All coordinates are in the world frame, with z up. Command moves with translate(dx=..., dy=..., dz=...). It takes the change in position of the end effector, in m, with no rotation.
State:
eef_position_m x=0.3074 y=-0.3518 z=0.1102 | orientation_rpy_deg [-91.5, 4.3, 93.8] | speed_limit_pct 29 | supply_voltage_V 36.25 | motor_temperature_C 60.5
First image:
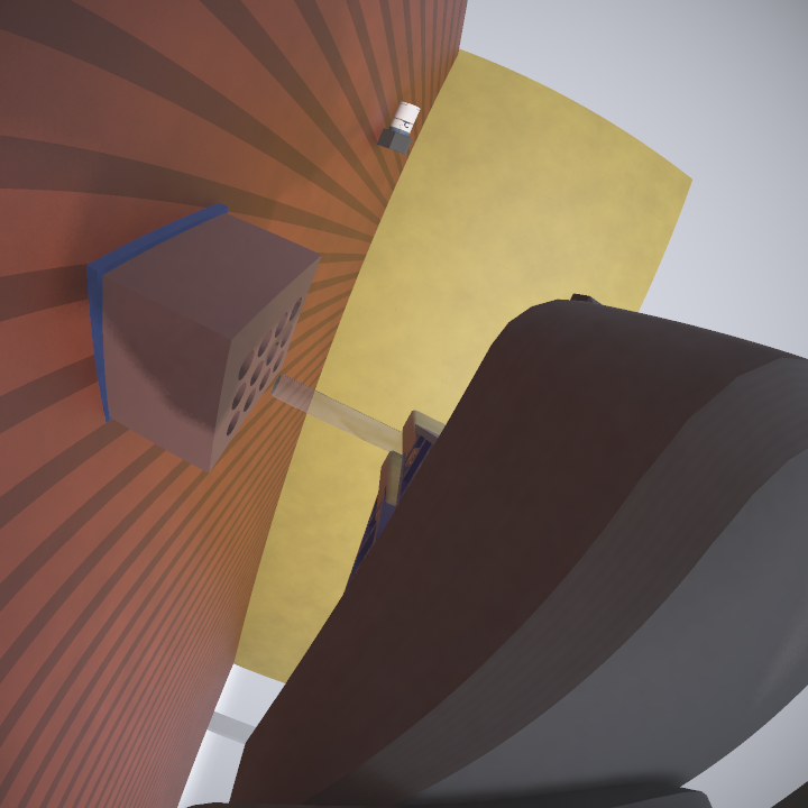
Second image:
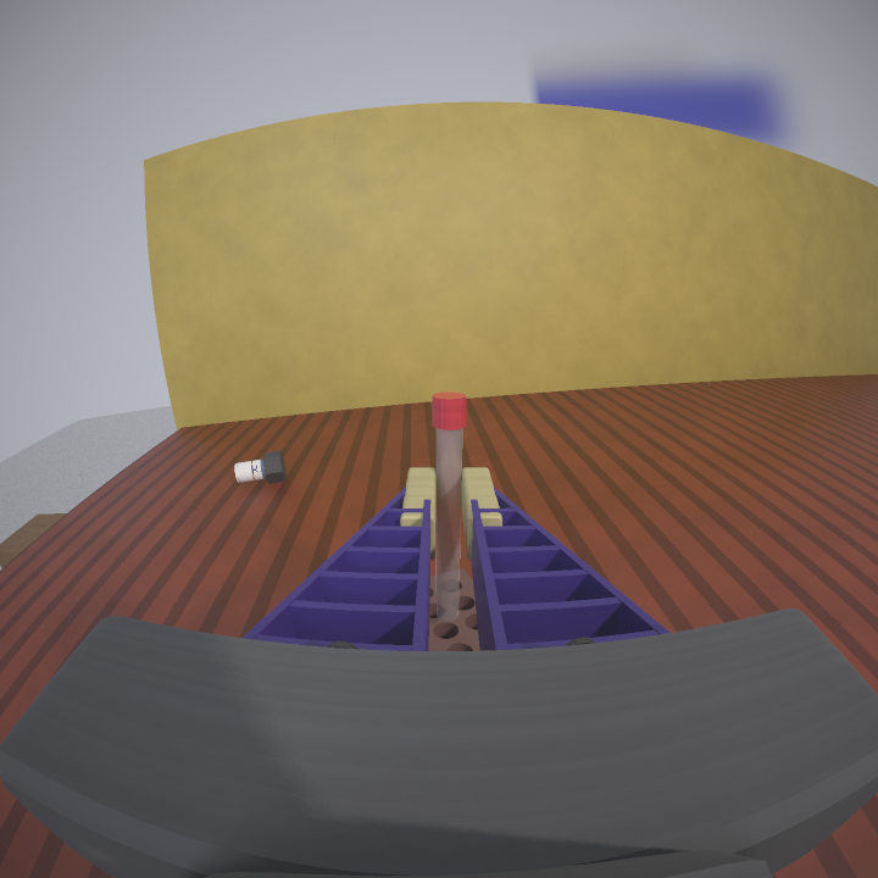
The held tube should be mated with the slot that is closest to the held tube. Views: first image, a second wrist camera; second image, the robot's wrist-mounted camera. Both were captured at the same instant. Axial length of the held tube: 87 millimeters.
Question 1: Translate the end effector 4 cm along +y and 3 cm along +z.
translate(dx=0.0000, dy=0.0400, dz=0.0300)
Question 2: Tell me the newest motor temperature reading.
60.5 C
